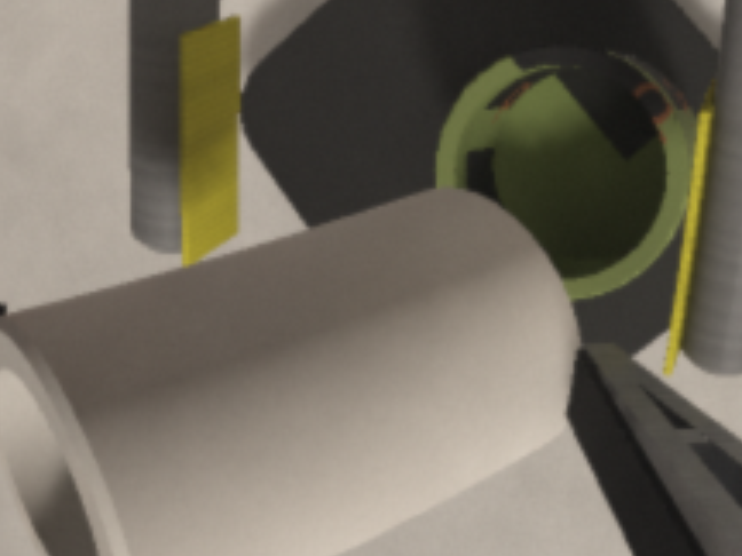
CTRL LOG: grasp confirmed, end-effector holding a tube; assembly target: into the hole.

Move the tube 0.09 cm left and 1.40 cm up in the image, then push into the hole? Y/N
No. Swing the tube's rear end 30° right and 12° up in the image, pivoting on its leading end. Then make that move, and push it straight in.

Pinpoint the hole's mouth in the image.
x=558, y=173

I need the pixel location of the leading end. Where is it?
x=474, y=322

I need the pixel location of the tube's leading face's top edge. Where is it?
x=452, y=187

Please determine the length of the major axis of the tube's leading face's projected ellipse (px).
279 px

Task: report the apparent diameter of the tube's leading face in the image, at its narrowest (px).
173 px

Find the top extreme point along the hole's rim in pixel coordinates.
x=557, y=64

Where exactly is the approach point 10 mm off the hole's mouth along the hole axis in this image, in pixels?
x=542, y=177

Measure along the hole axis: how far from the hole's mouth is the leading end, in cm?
Unclear when looking along the axis: probably 4.30 to 6.10 cm. A look from the side would help.

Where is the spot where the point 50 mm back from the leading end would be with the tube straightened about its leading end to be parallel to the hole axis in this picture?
x=259, y=451

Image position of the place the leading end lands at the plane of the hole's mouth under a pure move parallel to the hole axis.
x=564, y=263
